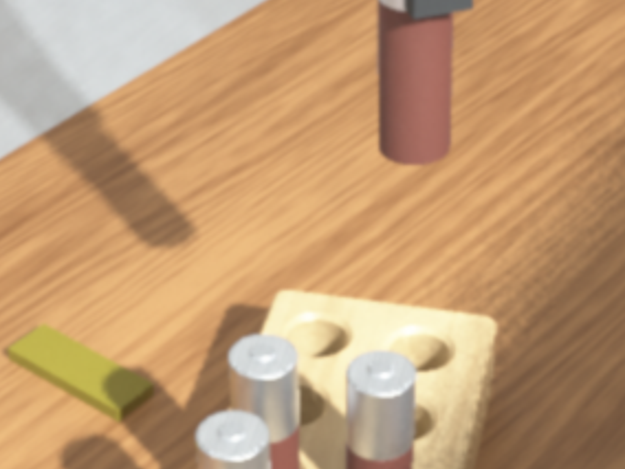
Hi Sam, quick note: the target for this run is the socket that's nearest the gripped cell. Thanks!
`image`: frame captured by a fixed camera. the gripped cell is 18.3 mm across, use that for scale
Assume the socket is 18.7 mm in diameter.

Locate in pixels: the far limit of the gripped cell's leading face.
(415, 130)

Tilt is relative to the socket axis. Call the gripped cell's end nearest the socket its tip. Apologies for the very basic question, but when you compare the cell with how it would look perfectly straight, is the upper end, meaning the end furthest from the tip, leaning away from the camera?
Yes

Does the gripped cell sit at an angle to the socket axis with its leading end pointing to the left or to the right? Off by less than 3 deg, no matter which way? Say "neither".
neither

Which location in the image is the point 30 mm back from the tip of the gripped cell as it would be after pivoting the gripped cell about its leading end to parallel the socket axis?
(418, 43)

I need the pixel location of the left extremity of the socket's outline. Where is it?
(367, 415)

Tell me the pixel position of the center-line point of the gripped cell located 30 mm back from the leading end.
(415, 40)

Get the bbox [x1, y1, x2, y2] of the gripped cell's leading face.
[378, 130, 450, 166]

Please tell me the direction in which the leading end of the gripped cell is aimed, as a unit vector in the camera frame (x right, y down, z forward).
[0.04, 0.79, 0.61]

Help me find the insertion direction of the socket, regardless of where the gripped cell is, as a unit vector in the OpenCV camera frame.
[0.02, 0.76, 0.65]

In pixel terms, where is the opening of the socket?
(399, 416)

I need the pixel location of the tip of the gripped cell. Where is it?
(414, 148)

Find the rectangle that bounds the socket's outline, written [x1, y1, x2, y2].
[367, 395, 432, 438]

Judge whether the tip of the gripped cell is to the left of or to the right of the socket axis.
Right

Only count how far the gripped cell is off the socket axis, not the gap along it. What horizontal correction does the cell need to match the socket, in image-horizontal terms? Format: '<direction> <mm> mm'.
left 1.5 mm

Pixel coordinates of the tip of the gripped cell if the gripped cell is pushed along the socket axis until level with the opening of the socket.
(405, 412)
